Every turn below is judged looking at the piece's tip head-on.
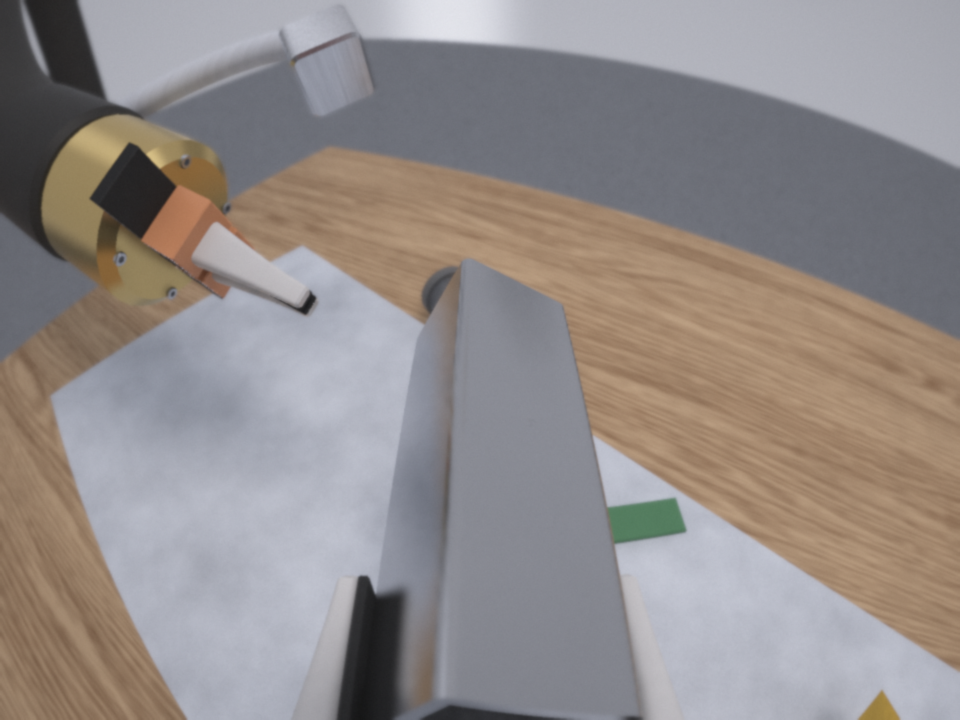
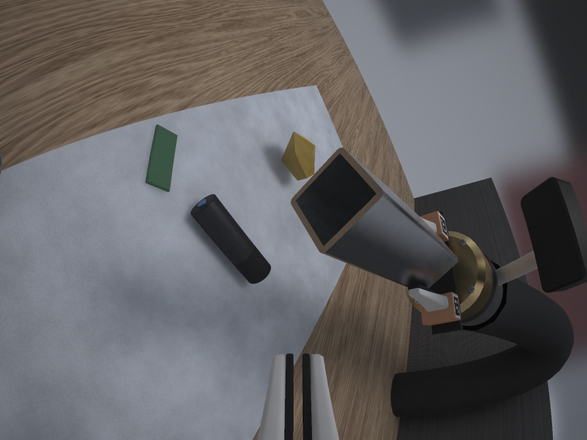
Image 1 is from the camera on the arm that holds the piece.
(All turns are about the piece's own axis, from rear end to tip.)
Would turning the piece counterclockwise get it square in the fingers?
no
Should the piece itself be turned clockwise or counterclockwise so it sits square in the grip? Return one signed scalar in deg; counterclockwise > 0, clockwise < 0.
-29.3
